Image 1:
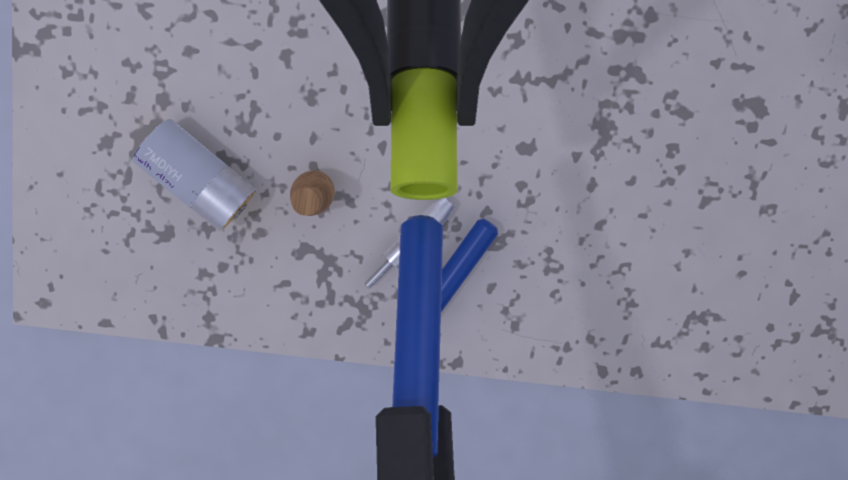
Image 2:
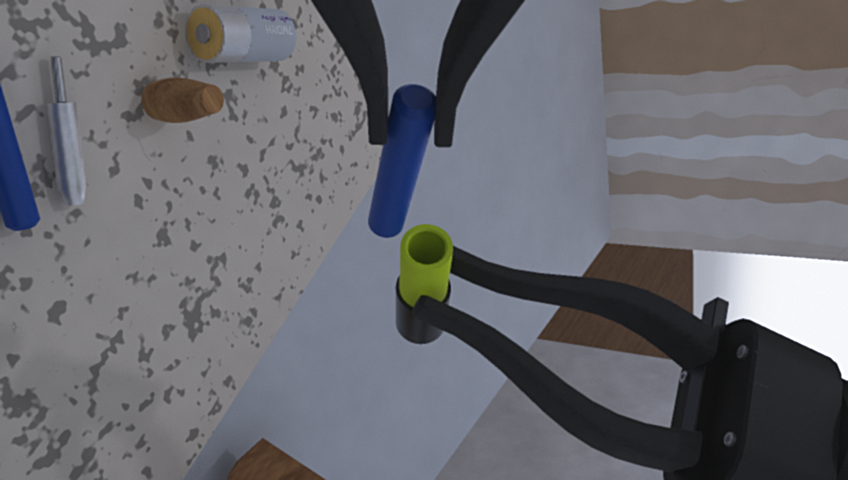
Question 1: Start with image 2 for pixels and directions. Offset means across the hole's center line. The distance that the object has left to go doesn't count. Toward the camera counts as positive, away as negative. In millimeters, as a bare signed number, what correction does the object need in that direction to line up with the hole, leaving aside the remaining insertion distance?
5.5

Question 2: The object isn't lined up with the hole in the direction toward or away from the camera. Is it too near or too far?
Too far

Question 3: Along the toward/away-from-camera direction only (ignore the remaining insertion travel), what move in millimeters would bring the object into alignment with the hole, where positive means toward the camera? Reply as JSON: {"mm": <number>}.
{"mm": 5.5}

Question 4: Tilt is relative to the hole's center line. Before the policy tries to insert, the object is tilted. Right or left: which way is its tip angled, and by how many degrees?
Left, 8 degrees

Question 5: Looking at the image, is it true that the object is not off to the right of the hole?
Yes

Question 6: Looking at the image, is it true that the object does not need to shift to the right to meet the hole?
No
